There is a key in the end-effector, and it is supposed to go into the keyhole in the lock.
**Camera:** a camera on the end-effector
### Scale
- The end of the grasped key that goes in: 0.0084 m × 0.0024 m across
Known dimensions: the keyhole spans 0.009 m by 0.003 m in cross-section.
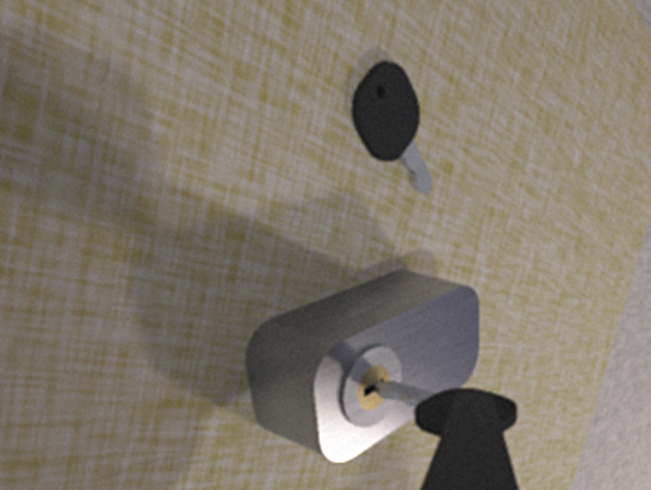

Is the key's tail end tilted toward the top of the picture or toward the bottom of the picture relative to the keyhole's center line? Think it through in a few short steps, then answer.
Tip at [376, 386]
30 mm back along its center line: [455, 410]
If it were straight, that would be at [455, 415]
The difference has a component of 4.5 px toward the top of the picture
At about 3.49 px/mm, that's 4.5 / 3.49 = 1.3 mm
Its tail end leans asin(1.3 / 30) = 2° that way, so its tip points toward the bottom of the picture
So: up
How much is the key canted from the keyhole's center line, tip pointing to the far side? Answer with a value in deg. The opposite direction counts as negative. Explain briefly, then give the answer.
If it were straight, the key would be seen about 52° from end-on
It's seen about 50° from end-on
Its tail end leans 52 - 50 = 2° to the near side, so its tip points to the far side
So: 2
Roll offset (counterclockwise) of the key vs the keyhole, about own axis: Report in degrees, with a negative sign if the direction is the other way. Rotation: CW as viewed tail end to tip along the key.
-3
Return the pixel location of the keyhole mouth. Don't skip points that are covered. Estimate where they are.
[374, 387]
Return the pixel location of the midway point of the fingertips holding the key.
[474, 408]
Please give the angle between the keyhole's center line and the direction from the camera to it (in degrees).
52 degrees
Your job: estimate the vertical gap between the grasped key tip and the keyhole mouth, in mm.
0.2 mm
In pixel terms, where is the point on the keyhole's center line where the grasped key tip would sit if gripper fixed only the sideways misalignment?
[374, 387]
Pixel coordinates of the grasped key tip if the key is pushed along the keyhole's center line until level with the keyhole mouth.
[376, 386]
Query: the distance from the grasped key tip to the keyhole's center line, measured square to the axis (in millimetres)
1.1 mm
